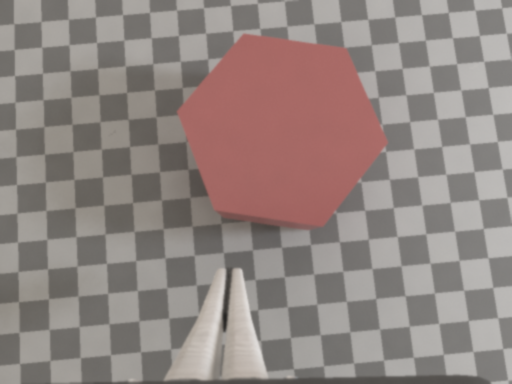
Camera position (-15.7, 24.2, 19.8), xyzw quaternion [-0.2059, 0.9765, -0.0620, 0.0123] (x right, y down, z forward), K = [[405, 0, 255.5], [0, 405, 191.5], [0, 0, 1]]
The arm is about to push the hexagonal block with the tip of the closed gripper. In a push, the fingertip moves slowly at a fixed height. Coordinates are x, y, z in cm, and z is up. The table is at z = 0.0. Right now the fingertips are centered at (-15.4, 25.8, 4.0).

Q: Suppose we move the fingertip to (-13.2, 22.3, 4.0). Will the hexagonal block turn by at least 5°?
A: Yes

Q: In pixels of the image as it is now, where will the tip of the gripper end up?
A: (216, 170)

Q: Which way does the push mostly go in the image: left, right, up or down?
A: up

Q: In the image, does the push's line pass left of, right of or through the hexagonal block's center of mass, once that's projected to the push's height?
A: Left of it
